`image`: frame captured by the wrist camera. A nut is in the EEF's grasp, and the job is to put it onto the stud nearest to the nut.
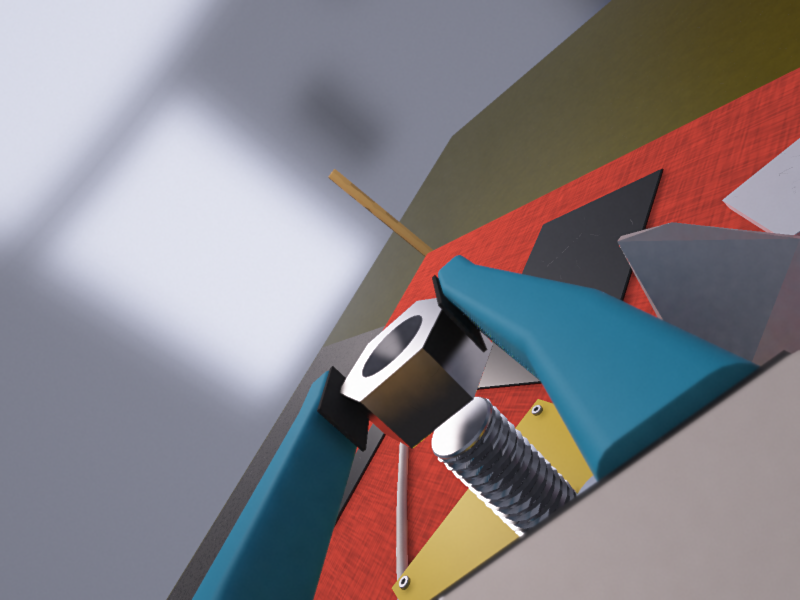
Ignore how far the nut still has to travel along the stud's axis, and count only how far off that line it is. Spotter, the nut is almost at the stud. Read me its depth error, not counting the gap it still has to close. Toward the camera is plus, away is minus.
-2.5 mm

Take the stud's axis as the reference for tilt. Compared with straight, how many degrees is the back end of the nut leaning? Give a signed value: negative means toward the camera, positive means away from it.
+2°

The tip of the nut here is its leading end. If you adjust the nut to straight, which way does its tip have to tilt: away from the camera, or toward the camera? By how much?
Away from the camera, 2 degrees

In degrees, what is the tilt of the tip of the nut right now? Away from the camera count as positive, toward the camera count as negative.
-2°

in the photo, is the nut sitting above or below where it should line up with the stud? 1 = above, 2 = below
1

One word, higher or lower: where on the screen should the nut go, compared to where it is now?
lower

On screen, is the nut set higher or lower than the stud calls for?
higher
